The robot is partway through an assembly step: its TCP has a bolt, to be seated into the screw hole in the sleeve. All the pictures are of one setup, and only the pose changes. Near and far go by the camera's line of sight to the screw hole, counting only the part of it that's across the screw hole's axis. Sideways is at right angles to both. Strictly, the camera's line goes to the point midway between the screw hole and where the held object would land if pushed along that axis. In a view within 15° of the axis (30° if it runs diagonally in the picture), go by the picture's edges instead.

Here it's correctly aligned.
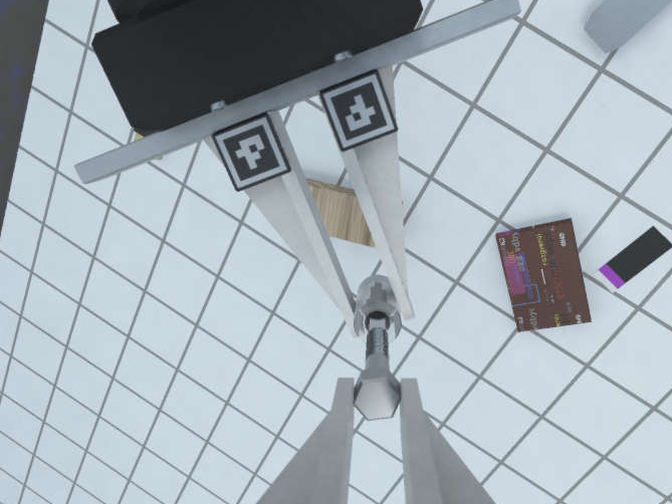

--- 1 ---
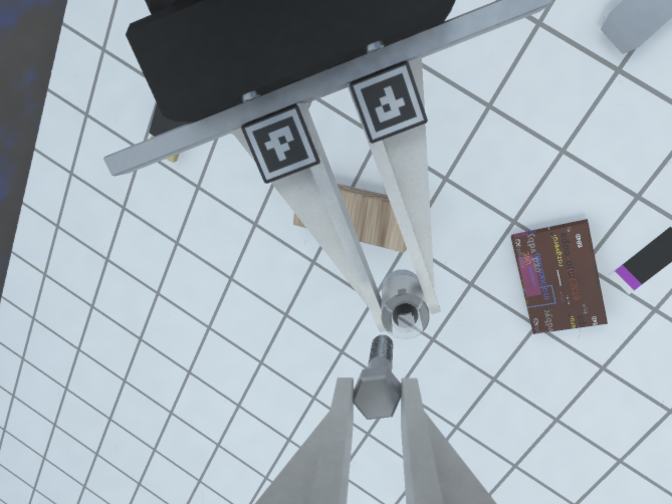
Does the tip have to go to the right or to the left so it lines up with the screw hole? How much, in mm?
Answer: Right, 7 mm

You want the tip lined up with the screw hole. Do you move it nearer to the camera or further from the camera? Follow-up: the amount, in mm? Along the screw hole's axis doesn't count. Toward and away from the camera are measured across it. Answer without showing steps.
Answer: Nearer, 4 mm

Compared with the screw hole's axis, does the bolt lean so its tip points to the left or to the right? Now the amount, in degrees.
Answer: Right, 2°
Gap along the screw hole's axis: 10 mm

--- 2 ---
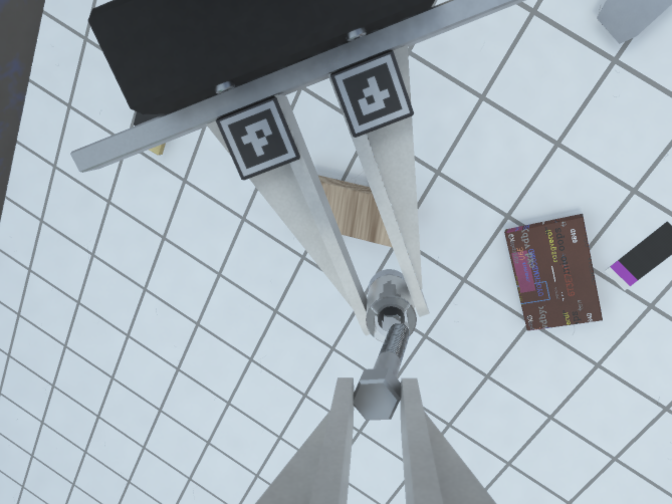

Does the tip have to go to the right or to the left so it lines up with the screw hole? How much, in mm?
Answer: Left, 2 mm

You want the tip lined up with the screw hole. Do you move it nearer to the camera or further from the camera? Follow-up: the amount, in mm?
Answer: Nearer, 3 mm

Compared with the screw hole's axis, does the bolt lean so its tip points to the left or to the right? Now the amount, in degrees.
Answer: Right, 10°
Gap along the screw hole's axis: 3 mm

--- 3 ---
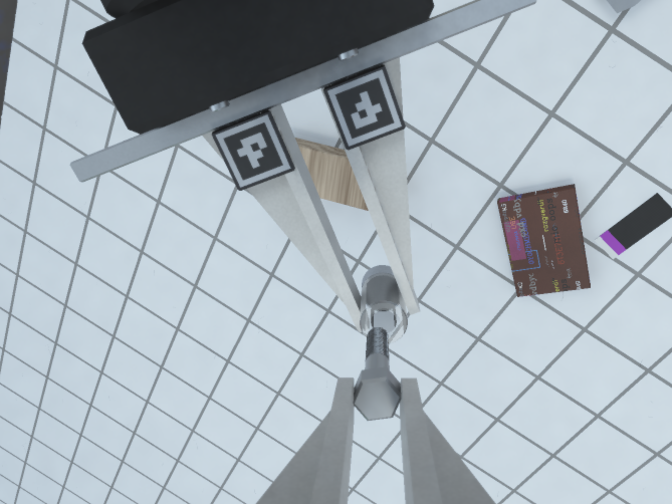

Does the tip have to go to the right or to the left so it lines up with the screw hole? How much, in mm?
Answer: Right, 2 mm

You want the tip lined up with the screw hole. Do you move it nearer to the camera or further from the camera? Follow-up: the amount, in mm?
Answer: Further, 1 mm

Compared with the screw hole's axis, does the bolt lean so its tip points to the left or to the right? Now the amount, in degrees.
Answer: 0°
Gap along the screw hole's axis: 11 mm

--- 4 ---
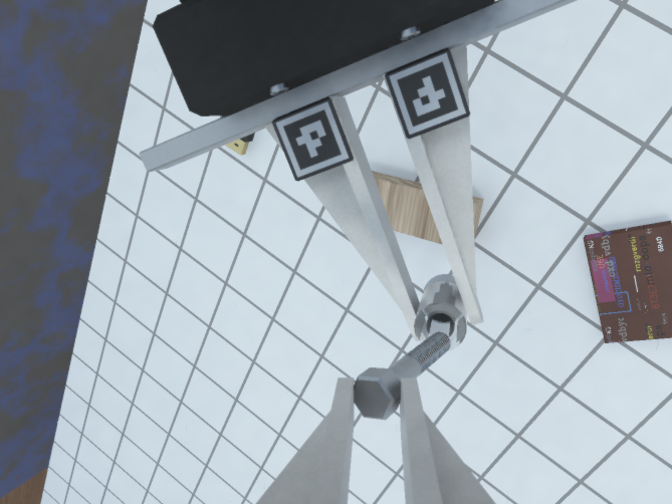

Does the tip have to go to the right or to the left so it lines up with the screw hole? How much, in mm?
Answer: Left, 1 mm

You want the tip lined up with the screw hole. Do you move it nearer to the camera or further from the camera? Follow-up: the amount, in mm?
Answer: Nearer, 4 mm

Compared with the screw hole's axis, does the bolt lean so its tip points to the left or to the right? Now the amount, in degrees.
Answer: Right, 20°
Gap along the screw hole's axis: 1 mm

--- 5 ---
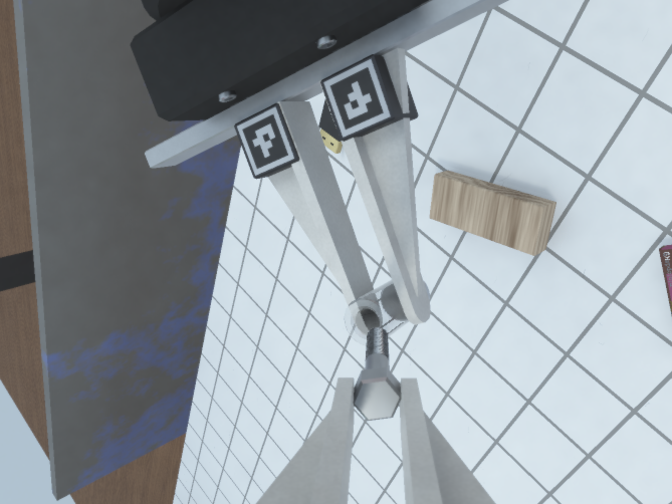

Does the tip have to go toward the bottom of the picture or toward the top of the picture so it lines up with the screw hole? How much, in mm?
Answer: Up, 5 mm

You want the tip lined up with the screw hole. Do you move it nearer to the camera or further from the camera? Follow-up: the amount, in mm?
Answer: Further, 2 mm

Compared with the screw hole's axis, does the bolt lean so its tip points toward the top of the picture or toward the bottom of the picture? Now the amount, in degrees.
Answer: Up, 15°
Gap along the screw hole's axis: 2 mm

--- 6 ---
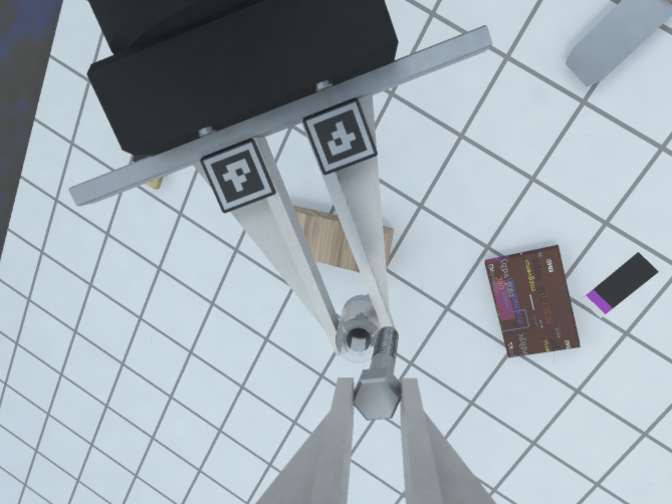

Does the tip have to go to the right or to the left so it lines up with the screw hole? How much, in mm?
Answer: Left, 8 mm

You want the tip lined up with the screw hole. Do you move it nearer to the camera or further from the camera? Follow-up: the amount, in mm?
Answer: Further, 6 mm

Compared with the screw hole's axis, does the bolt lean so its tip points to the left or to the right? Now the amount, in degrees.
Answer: Right, 5°
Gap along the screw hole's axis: 14 mm

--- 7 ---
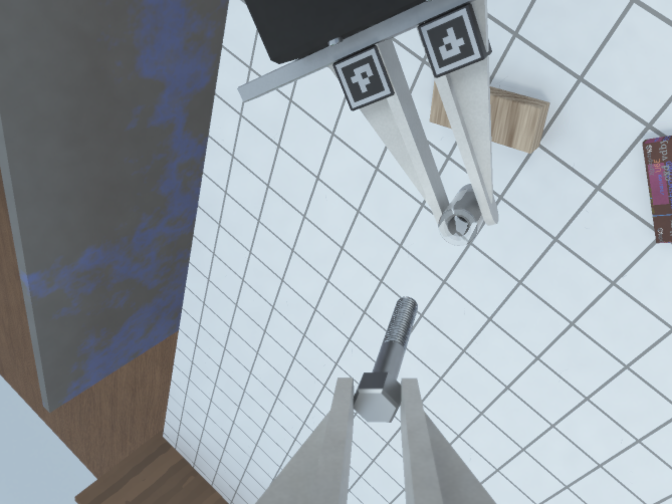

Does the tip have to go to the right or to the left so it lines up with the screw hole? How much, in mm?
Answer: Right, 1 mm

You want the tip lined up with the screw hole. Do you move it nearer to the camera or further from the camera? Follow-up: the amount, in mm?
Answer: Nearer, 2 mm

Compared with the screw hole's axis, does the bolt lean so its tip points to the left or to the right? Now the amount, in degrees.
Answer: Left, 8°
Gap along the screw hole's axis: 58 mm
